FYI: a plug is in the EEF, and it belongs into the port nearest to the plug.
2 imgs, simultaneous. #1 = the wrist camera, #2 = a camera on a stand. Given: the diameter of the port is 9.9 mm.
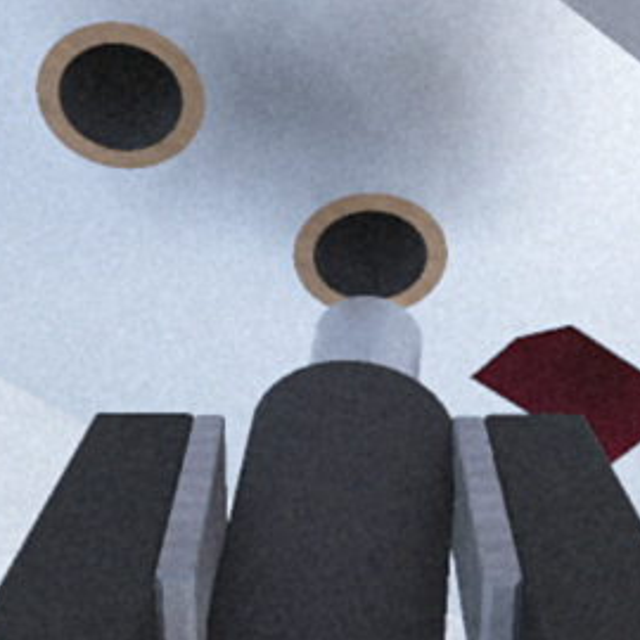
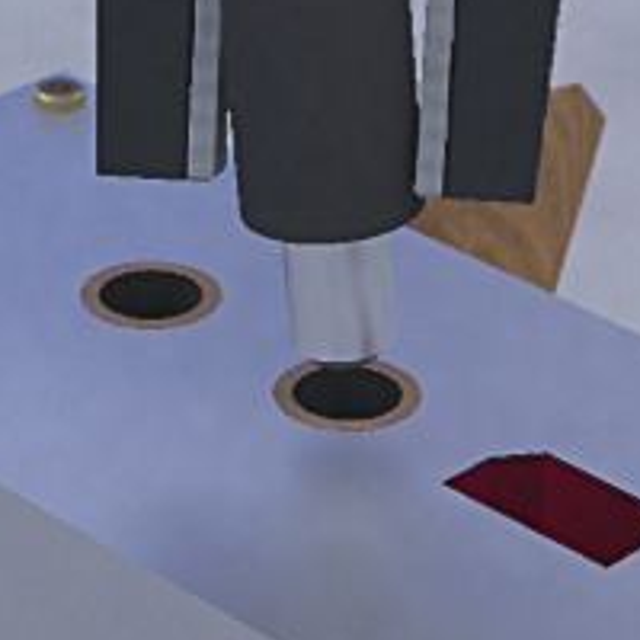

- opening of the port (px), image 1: [370, 256]
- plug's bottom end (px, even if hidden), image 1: [369, 330]
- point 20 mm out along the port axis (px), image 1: [374, 418]
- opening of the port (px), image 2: [347, 393]
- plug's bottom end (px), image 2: [344, 352]
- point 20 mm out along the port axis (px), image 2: [353, 192]
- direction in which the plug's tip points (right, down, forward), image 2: [0.08, 0.90, 0.43]
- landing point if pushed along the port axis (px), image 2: [342, 411]
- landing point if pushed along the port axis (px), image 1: [368, 286]

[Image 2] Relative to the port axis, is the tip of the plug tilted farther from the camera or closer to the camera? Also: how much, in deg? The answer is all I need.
closer, 3°

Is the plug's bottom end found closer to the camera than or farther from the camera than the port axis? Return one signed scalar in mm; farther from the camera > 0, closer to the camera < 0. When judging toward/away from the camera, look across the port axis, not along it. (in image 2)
-3.2

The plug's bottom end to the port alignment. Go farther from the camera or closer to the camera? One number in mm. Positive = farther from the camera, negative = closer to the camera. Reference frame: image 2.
3.2

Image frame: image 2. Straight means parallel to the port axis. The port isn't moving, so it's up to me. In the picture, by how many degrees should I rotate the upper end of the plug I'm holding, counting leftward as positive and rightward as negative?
-6°
